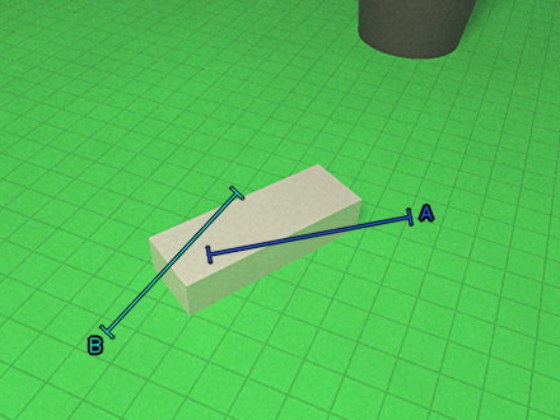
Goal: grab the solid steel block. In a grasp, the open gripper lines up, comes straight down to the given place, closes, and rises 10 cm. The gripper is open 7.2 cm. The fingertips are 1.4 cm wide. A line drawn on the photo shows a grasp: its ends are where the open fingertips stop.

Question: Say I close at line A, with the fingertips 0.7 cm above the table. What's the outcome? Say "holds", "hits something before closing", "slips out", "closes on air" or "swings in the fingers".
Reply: hits something before closing
